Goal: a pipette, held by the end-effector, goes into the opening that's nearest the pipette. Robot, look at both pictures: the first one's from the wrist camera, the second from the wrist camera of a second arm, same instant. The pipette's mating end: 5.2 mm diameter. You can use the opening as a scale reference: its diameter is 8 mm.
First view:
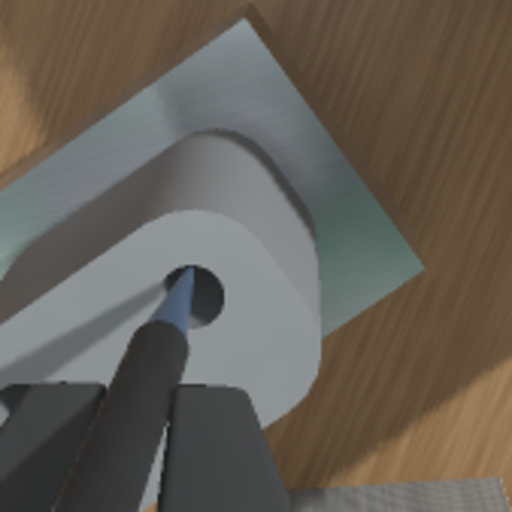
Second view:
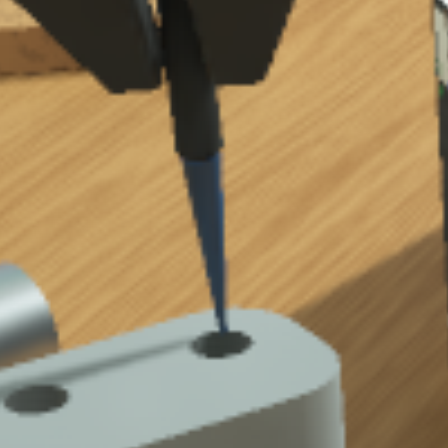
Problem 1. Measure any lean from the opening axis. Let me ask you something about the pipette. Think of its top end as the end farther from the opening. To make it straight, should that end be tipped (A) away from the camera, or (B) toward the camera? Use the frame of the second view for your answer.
B
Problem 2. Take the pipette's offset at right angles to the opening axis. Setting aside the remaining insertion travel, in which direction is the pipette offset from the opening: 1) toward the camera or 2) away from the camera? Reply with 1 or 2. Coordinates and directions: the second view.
2
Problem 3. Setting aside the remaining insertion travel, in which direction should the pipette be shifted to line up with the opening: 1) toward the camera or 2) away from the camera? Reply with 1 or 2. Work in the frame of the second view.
1
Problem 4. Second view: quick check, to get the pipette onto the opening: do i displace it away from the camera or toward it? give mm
toward the camera, 3.3 mm
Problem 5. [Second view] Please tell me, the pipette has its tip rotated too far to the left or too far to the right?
Too far to the right.
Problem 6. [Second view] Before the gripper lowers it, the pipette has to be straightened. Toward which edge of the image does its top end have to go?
Right
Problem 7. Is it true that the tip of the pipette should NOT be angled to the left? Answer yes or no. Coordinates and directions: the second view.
no
